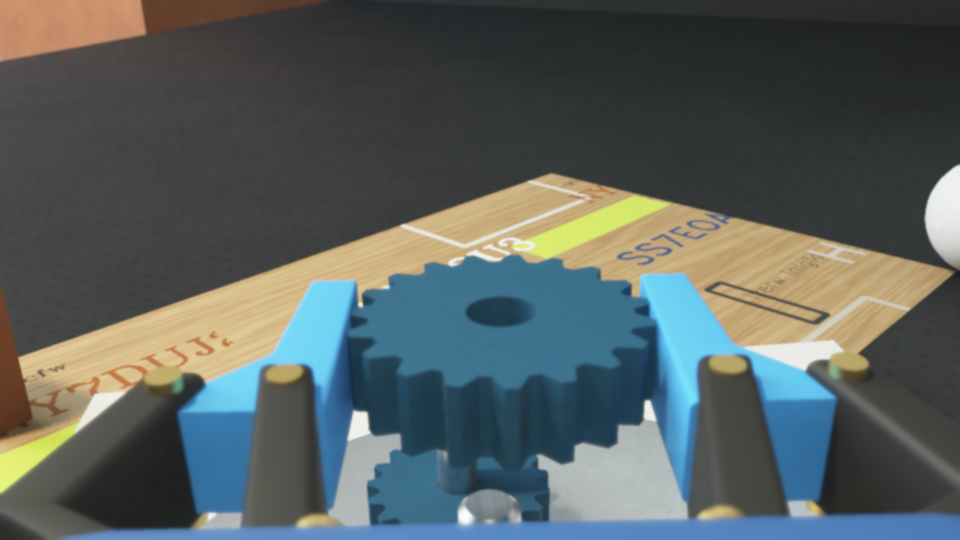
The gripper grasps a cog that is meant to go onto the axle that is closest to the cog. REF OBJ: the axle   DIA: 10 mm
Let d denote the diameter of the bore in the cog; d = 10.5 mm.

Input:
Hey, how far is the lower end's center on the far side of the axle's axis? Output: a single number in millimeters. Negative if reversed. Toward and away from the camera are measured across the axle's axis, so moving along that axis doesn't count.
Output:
1.9
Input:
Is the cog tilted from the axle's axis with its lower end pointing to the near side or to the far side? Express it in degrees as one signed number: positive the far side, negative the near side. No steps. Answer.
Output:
0
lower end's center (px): [501, 383]
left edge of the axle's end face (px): [464, 504]
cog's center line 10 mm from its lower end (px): [500, 325]
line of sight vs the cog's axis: 60°
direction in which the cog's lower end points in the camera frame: [0.02, 0.92, 0.39]
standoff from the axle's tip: 21.0 mm
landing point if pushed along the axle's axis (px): [503, 496]
